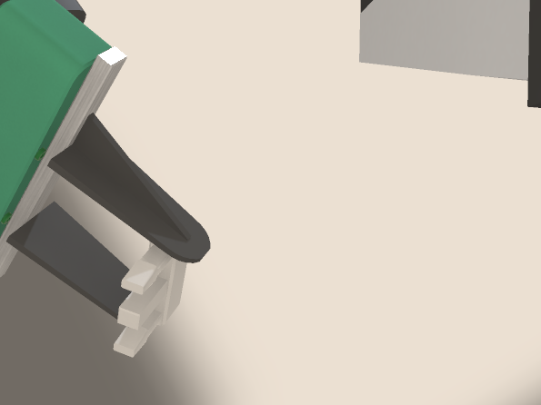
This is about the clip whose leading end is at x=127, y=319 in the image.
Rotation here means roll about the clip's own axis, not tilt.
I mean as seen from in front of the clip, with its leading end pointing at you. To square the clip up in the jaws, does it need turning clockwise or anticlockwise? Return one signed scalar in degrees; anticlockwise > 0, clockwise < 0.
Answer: -23

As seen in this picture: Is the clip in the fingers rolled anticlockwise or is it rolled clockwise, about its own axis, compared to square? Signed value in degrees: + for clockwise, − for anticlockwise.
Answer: -23
